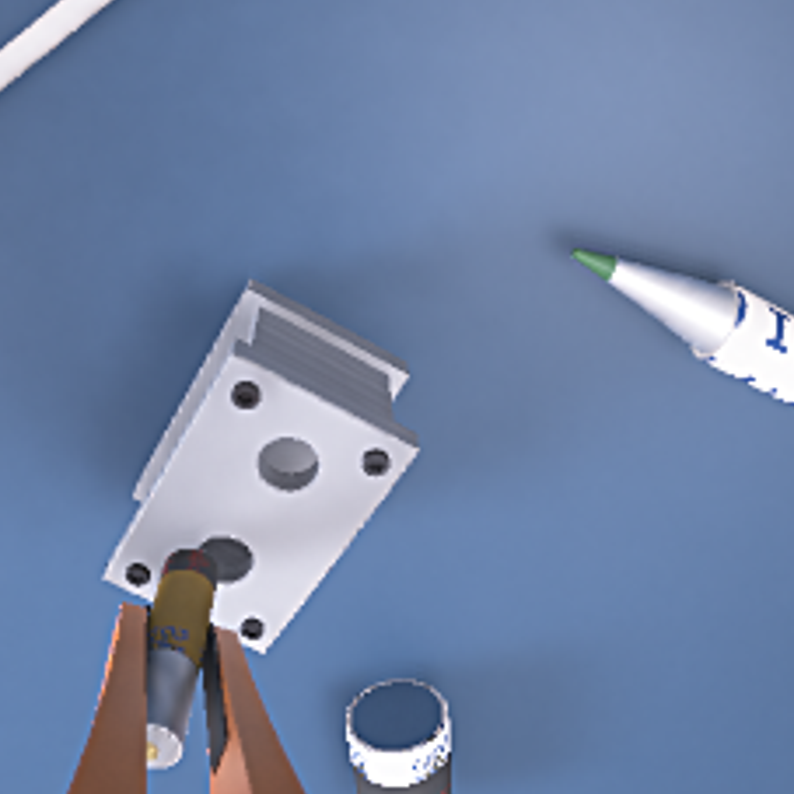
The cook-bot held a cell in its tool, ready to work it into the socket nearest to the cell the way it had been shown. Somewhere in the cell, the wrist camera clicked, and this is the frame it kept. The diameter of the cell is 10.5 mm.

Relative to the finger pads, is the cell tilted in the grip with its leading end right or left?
Right
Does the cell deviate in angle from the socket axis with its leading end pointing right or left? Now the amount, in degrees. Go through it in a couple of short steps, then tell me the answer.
Leading end at [191, 569]
30 mm back along its center line: [163, 683]
If it were straight, that would be at [163, 683]
The difference has a component of 0.0 px right
At about 6.18 px/mm, that's 0.0 / 6.18 = 0.0 mm
Its back end leans asin(0.0 / 30) = 0° that way
Answer: 0 degrees
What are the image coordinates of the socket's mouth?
[224, 561]
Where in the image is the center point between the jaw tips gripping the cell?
[175, 629]
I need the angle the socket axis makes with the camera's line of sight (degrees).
38 degrees
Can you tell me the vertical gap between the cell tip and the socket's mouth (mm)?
3.6 mm
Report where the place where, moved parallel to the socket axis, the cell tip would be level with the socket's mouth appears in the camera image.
[194, 557]
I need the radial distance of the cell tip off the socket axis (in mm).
5.7 mm
